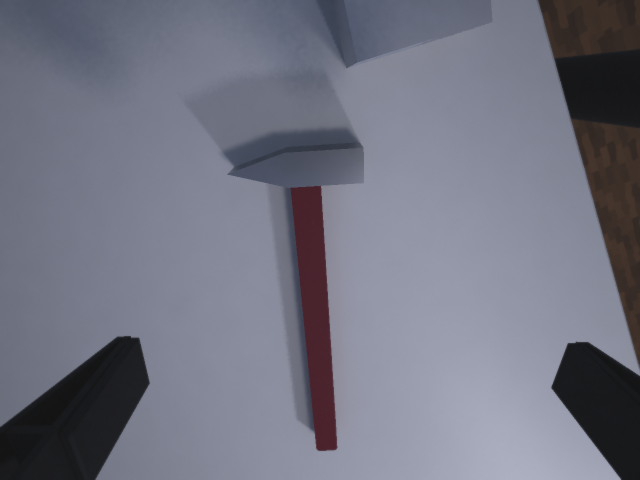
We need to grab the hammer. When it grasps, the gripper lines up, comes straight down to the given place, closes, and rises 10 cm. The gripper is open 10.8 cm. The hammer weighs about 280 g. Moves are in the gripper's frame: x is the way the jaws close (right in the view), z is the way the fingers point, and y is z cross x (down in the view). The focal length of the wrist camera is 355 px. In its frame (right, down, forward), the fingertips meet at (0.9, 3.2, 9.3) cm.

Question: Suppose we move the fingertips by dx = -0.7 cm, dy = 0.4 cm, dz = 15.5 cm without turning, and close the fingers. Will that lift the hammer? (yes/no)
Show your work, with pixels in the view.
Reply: Open fingertips: (240, 198) and (402, 201)
Their height above the table: 1.0 cm
Way in: clear.
The fingers overlap it by 0.7 cm from their tips.
Width at the pads: 2.0 cm
Once gripped, the pads press on it head-on.
Weight: about 280 g
Center of mass: (310, 199), 0.2 cm horizontally from the middle of where it's gripped
The pads can hold that.
Answer: yes

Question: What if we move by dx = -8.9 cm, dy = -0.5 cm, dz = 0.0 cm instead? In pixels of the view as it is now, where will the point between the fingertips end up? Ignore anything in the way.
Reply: (2, 342)
